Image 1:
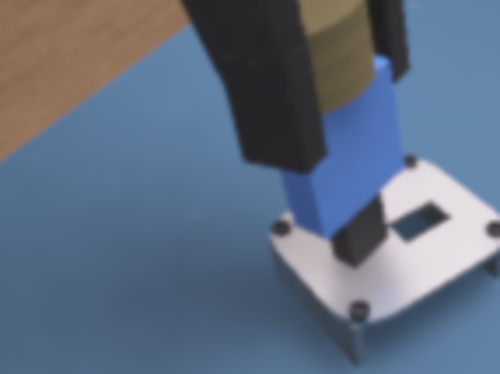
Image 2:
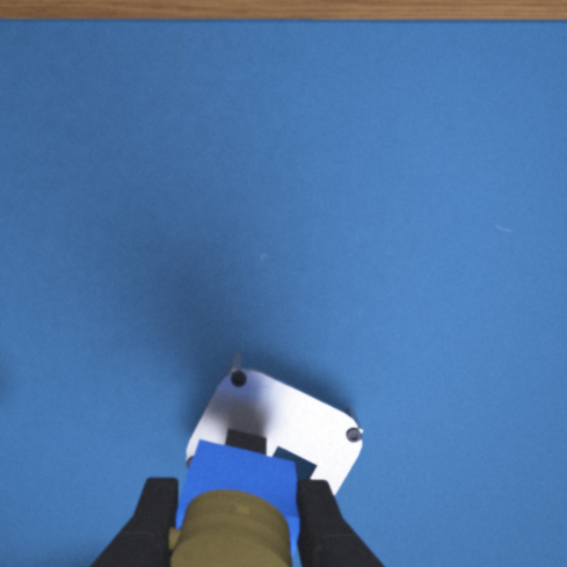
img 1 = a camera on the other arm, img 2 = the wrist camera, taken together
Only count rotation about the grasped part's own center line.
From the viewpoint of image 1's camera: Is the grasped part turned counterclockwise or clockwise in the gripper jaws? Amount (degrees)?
12° clockwise
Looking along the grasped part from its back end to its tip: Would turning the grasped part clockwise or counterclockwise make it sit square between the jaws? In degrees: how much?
12° counterclockwise
